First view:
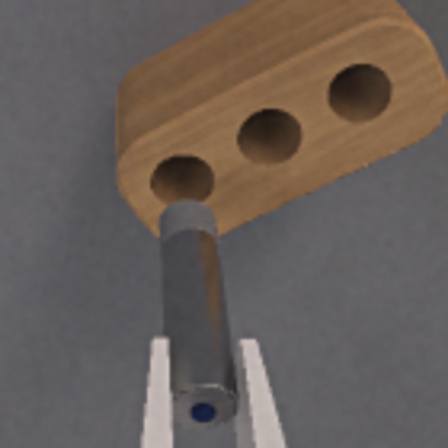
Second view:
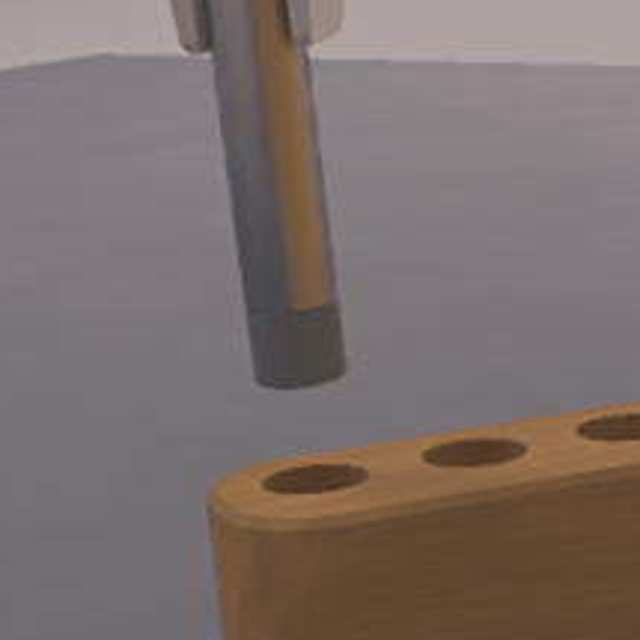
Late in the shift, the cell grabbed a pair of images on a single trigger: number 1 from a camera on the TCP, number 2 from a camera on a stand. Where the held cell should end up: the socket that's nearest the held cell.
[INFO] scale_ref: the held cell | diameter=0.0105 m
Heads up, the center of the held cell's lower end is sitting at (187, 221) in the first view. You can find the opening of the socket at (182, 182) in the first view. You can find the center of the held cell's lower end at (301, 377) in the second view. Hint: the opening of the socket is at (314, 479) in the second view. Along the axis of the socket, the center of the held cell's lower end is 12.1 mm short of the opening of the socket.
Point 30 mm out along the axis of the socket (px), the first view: (195, 278)
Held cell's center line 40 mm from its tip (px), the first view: (201, 387)
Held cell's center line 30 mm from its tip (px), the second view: (266, 109)
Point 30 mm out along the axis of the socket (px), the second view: (288, 217)
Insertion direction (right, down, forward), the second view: [0.08, 0.95, 0.31]
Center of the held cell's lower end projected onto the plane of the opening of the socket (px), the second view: (312, 481)
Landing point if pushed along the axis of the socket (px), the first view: (182, 186)

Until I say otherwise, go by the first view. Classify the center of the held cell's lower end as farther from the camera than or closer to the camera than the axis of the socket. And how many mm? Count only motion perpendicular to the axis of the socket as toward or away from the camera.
Farther, 1.0 mm

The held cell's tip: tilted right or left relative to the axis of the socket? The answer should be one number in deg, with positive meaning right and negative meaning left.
1

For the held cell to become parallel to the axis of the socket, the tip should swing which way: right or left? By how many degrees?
Left, 1°

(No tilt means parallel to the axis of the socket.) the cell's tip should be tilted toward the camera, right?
no
